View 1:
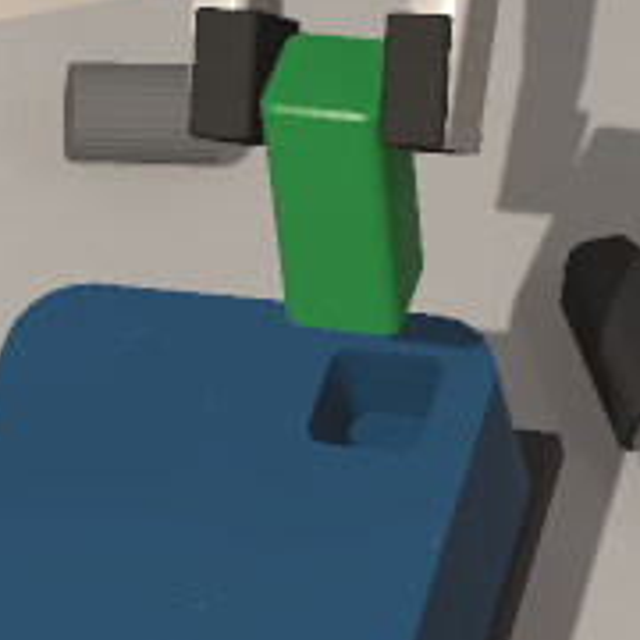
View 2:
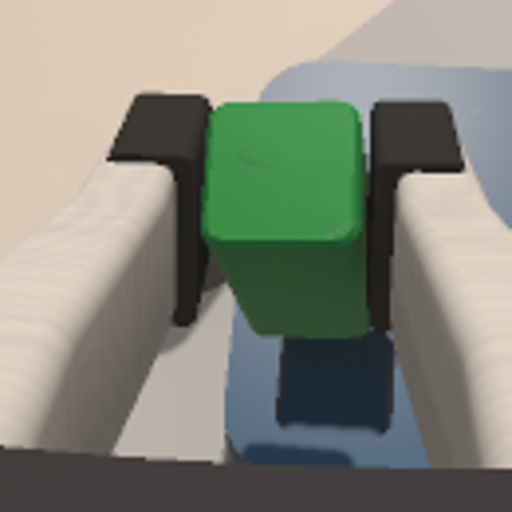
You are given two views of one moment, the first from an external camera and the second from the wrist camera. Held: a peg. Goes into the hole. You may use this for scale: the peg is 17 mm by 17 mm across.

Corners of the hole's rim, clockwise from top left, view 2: [283, 326], [396, 332], [391, 438], [273, 431]

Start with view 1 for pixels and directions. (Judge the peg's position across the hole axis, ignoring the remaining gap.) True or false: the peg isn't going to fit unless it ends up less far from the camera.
False

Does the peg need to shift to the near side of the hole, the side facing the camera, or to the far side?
far

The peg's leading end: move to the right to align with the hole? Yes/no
No

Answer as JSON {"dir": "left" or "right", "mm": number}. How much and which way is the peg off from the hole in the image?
{"dir": "right", "mm": 2.0}

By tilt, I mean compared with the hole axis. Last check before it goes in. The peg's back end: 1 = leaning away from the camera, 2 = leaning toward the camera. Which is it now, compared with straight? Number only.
1

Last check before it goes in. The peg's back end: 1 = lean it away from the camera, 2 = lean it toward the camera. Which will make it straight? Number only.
2
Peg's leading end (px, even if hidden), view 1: [355, 293]

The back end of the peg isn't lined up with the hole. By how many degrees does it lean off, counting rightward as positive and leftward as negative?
+9°
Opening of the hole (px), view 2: [336, 381]
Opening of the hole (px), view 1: [375, 399]
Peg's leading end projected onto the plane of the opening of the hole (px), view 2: [310, 360]
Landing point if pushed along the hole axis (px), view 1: [396, 420]
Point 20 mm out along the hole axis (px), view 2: [340, 333]

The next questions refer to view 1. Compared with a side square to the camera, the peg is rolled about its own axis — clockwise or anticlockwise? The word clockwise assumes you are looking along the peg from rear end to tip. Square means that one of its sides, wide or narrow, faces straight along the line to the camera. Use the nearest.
Clockwise
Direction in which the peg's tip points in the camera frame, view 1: [0.17, 0.71, 0.68]
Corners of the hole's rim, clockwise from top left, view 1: [334, 346], [448, 357], [417, 453], [302, 441]
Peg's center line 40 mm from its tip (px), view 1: [333, 81]
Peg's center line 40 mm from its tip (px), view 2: [282, 176]
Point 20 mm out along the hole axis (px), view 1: [348, 318]
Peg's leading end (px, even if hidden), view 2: [312, 279]

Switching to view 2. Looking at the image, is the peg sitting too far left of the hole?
Yes

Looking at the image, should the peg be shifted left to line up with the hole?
No
